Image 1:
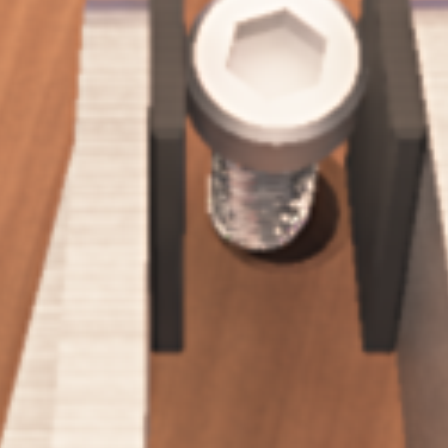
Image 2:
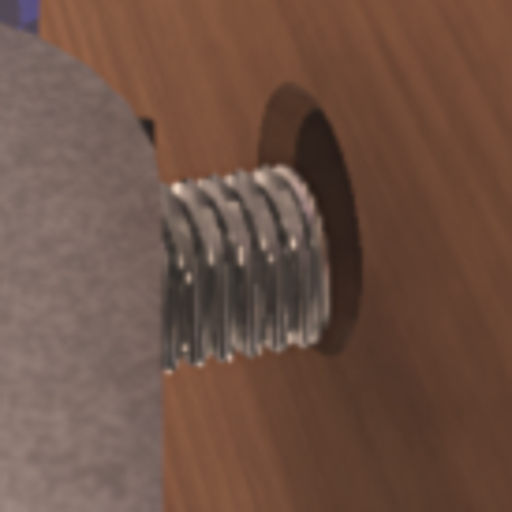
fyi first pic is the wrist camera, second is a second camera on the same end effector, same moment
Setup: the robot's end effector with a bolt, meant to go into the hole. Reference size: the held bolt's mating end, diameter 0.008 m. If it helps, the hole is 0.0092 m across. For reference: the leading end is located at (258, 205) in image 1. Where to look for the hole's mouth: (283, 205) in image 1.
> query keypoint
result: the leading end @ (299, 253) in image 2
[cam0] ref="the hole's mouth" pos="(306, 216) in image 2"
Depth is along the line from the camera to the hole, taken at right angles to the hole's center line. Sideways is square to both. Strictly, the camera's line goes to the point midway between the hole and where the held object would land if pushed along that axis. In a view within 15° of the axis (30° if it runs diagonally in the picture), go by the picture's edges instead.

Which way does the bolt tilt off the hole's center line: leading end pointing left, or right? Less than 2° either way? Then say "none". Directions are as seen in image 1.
none
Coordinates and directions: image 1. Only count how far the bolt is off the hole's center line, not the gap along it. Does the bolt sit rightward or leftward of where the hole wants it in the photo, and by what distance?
Leftward, 1.9 mm
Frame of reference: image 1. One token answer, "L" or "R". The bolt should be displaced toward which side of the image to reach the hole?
R
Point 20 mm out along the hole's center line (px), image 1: (300, 94)
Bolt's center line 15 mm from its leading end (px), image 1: (268, 124)
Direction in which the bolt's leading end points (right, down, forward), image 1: [0.00, 0.42, 0.91]
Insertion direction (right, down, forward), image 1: [0.00, 0.42, 0.91]
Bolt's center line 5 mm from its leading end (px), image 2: (195, 270)
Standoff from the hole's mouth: 0.1 mm
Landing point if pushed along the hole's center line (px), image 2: (302, 252)
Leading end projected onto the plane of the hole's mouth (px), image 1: (258, 206)
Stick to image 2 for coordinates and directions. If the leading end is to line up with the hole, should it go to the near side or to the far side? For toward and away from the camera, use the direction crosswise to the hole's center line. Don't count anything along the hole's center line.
Near side
